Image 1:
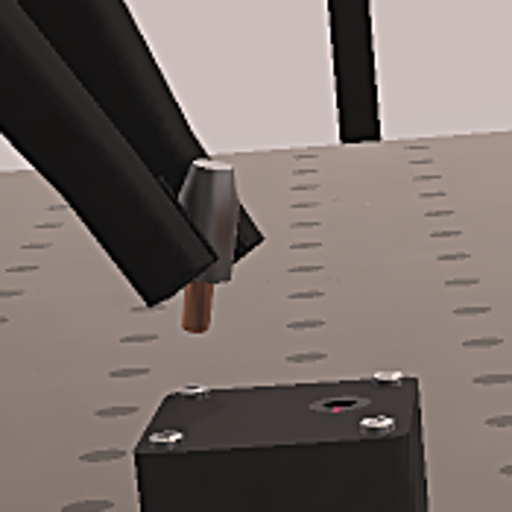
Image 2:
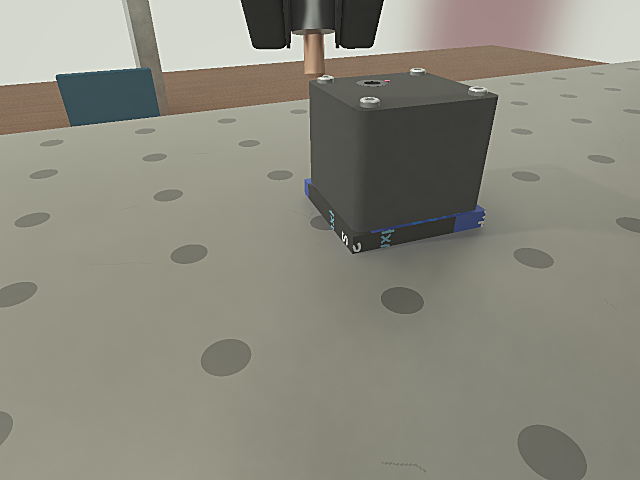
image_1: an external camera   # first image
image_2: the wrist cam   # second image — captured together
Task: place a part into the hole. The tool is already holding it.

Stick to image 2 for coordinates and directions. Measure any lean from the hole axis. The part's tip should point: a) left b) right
a
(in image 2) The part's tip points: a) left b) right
b
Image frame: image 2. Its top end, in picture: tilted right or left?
left
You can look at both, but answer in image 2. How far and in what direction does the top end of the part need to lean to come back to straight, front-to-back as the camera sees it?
13° toward the camera
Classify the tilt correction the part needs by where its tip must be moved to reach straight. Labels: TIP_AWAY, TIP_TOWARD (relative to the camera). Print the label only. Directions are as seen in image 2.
TIP_AWAY
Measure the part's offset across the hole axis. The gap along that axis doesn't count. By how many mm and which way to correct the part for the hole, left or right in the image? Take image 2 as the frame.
17.7 mm right
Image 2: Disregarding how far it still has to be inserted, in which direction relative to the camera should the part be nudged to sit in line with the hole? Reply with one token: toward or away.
away
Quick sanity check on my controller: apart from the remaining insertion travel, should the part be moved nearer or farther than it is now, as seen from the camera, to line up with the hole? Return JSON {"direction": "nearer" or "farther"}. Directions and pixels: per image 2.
{"direction": "farther"}
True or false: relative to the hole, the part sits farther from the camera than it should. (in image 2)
False
